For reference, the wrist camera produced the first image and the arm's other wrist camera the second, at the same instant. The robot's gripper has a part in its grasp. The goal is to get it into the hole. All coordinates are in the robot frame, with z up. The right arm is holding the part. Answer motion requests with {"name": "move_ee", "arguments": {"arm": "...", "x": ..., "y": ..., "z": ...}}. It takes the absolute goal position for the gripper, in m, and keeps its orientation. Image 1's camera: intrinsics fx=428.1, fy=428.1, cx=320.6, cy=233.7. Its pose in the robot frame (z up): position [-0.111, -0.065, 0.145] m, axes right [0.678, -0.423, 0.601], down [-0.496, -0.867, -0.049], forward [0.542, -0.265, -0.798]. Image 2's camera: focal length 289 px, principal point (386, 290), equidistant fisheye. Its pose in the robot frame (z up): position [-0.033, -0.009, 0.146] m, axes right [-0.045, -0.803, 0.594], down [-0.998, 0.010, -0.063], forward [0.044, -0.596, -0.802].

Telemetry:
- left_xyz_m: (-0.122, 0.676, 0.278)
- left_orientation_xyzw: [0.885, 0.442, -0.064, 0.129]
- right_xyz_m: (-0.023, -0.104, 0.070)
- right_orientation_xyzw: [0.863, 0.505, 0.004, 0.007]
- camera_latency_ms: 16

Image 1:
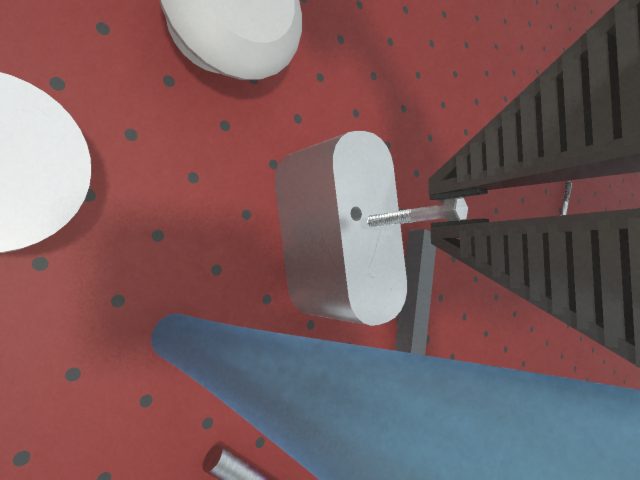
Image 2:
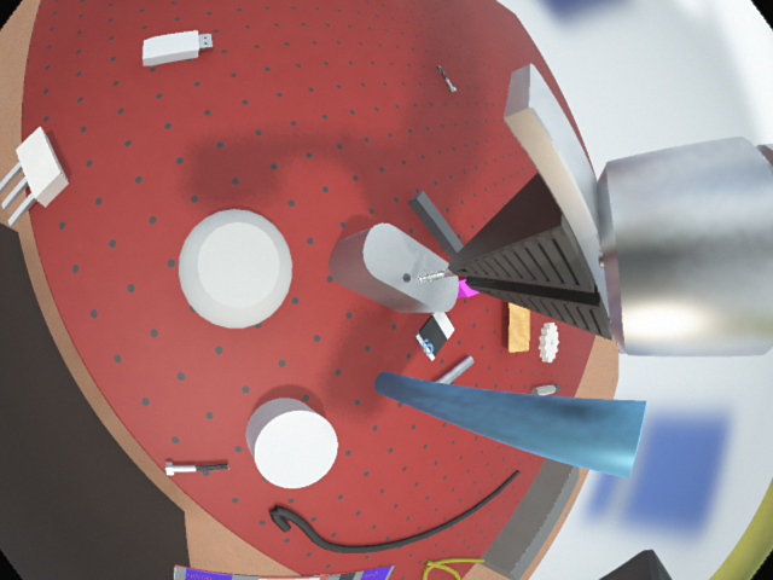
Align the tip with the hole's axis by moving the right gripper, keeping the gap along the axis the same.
{"name": "move_ee", "arguments": {"arm": "right", "x": -0.022, "y": -0.101, "z": 0.070}}

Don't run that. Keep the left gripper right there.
{"name": "move_ee", "arguments": {"arm": "left", "x": -0.122, "y": 0.676, "z": 0.278}}

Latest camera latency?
16 ms
